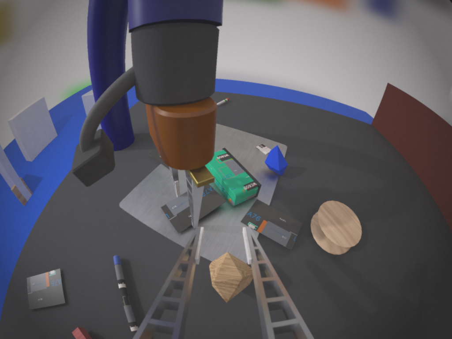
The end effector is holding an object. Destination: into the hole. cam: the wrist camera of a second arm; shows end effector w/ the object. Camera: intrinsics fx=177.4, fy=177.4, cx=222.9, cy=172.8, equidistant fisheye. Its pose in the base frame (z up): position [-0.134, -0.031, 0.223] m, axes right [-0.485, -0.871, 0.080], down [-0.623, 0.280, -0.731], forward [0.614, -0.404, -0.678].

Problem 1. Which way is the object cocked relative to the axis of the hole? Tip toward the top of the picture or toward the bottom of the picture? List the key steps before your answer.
Tip at [215, 190]
50 mm back along its center line: [189, 207]
If it were straight, that would be at [186, 201]
The difference has a component of 6.3 px toward the bottom of the picture
At about 0.67 px/mm, that's 6.3 / 0.67 = 9.4 mm
Its back end leans asin(9.4 / 50) = 11° that way, so its tip points toward the top of the picture
So: Up

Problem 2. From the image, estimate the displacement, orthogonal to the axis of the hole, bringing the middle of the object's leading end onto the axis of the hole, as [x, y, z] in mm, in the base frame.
[0.0, 0.0, -0.1]

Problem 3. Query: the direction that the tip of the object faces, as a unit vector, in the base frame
[0.19, -0.98, 0.11]

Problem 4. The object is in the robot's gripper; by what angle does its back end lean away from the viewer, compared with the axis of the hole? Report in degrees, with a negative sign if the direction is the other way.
0

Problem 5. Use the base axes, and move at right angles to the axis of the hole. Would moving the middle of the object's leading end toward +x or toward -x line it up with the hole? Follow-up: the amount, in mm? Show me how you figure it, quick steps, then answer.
Move toward the bottom of the picture ≈ 0.1 mm, along [-0.80, -0.03, -0.60]
Move away from the viewer ≈ 0.1 mm, along [0.60, 0.02, -0.80]
x: 0.1 × -0.8 + 0.1 × 0.6 = 0.0 mm
So: 0.0 mm

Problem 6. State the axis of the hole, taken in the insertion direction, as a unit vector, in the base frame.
[0.04, -1.00, 0.00]

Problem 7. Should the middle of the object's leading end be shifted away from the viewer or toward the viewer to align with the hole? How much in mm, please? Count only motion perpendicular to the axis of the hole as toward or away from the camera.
Can't tell exactly from this view: probably between 12.0 mm toward and 6.0 mm away. I'd look again from closer, or from another side.

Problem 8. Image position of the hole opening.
[222, 187]

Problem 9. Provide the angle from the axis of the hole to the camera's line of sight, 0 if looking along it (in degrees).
67 degrees

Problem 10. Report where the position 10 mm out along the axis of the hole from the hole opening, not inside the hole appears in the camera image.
[217, 189]

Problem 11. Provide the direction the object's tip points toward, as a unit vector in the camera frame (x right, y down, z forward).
[0.77, -0.47, 0.44]

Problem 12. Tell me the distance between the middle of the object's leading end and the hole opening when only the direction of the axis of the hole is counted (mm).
13.2 mm
